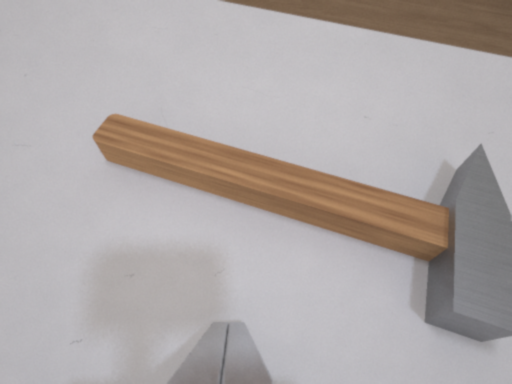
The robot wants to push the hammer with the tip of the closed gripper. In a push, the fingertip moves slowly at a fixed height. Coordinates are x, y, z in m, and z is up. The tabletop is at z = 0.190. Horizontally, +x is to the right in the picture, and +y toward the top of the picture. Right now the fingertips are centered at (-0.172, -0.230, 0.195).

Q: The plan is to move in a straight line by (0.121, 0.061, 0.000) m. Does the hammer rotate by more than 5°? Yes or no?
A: Yes

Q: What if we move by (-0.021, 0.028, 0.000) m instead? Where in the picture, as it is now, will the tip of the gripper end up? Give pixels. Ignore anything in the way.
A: (188, 266)

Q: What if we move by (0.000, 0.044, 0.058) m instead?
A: (224, 167)
